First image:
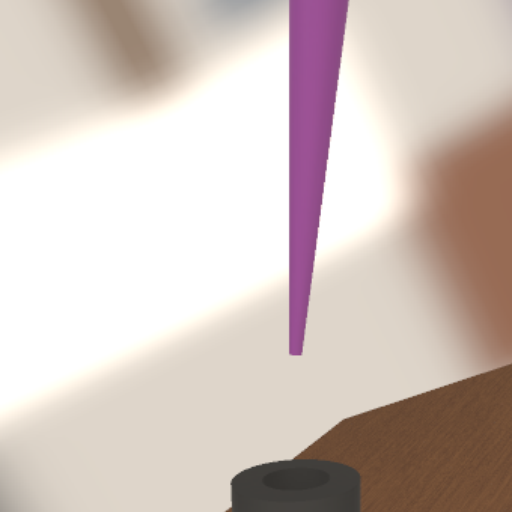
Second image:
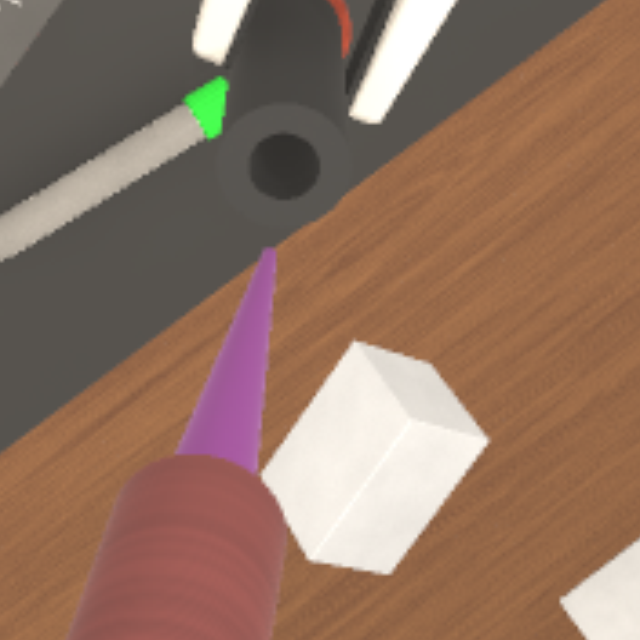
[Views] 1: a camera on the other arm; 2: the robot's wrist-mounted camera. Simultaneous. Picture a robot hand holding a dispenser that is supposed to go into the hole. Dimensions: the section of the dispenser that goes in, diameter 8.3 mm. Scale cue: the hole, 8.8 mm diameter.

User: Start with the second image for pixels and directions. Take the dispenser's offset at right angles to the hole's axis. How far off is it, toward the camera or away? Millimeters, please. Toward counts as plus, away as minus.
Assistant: -4 mm
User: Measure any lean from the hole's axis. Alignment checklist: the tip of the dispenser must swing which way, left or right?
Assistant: left
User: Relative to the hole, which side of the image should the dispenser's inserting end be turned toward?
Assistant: Left
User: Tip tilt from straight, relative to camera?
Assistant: 1.6° away from the camera.
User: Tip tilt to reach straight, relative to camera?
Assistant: 1.6° toward the camera.
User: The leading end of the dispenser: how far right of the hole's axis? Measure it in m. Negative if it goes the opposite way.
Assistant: -0.001
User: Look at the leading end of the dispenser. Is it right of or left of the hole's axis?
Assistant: left
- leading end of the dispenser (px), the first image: [295, 354]
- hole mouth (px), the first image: [296, 478]
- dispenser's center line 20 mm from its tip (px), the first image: [305, 198]
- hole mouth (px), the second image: [284, 166]
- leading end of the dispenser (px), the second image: [269, 254]
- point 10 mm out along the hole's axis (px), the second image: [283, 200]
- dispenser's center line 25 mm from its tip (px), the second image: [242, 361]
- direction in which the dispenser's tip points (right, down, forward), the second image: [0.09, -0.34, 0.94]
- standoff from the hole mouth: 0.016 m
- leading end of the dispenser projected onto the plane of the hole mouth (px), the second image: [272, 198]
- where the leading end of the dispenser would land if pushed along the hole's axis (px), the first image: [298, 467]
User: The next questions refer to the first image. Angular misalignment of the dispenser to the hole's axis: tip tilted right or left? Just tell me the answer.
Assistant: left
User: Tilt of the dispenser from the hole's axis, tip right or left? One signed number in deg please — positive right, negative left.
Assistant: -5.2
